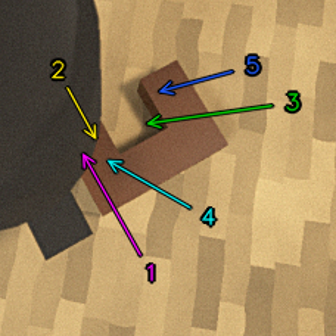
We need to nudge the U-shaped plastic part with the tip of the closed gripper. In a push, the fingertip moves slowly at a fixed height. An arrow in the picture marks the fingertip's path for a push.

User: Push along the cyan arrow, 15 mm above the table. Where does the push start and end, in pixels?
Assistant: From (190, 207) to (108, 161)

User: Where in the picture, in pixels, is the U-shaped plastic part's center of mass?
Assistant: (142, 144)

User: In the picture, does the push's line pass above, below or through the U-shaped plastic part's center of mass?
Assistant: Below it

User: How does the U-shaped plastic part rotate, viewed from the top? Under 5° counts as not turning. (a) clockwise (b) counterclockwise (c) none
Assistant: a
